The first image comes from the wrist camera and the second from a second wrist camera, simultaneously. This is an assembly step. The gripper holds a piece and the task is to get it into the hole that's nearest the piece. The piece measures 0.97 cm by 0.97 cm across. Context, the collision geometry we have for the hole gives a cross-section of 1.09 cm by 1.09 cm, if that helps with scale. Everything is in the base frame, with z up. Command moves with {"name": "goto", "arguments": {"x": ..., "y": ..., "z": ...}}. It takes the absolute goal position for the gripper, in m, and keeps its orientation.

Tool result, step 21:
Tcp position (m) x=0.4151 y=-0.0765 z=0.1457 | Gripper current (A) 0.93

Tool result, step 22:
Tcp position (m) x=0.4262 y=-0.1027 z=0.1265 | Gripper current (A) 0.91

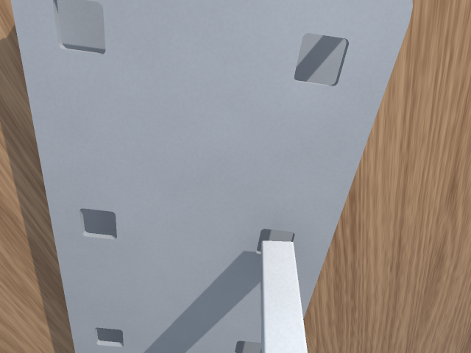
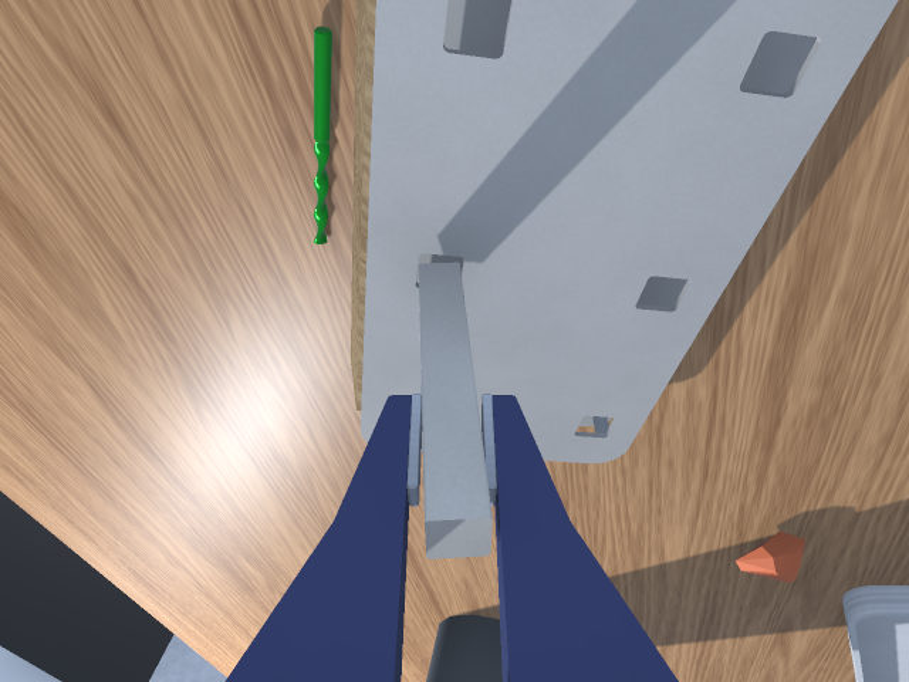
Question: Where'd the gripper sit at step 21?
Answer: x=0.4151 y=-0.0765 z=0.1457
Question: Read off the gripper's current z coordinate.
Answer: 0.1265 m
